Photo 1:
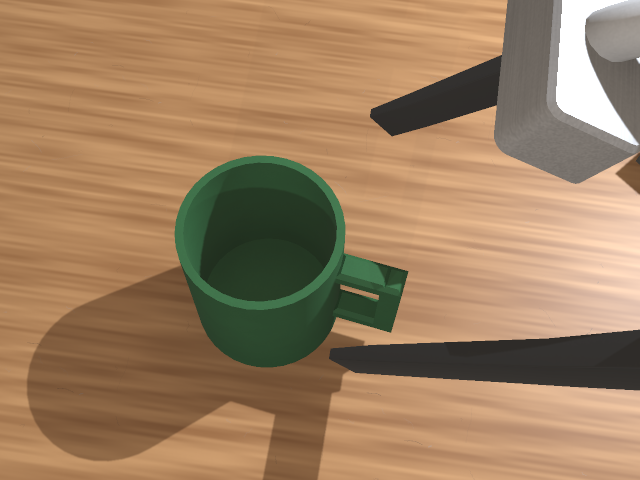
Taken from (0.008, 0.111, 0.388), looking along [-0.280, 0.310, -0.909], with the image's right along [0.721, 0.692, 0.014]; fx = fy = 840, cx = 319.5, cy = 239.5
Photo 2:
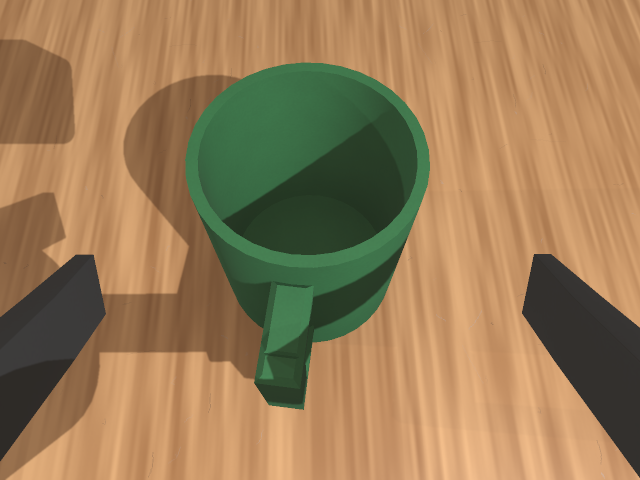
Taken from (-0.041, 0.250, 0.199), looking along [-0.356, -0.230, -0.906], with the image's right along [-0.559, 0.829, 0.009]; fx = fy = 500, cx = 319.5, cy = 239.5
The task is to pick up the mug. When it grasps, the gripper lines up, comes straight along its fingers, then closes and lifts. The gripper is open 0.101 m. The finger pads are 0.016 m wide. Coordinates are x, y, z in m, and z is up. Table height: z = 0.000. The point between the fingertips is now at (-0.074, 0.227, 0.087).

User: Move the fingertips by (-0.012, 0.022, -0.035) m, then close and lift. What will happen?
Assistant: It's held firmly, and lifts cleanly.
